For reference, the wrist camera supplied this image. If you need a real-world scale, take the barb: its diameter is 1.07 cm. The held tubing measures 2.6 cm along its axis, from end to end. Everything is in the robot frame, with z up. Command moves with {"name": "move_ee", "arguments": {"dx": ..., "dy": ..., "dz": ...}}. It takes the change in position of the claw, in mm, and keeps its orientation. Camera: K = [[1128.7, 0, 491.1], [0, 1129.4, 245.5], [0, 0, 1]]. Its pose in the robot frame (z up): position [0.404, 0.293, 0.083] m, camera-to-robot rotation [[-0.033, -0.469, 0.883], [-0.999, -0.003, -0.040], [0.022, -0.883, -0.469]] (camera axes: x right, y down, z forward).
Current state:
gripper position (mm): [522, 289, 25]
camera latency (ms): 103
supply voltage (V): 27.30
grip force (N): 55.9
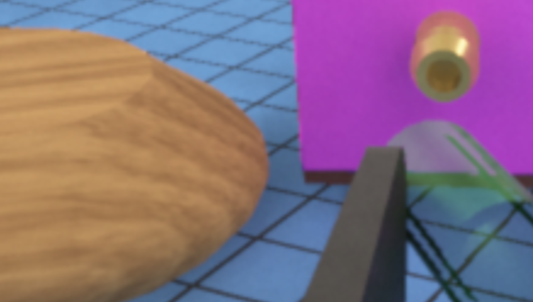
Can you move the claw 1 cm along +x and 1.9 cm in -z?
{"name": "move_ee", "arguments": {"dx": 10, "dy": 0, "dz": -19}}
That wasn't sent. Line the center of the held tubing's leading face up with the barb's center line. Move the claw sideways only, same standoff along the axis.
{"name": "move_ee", "arguments": {"dx": 0, "dy": -1, "dz": 2}}
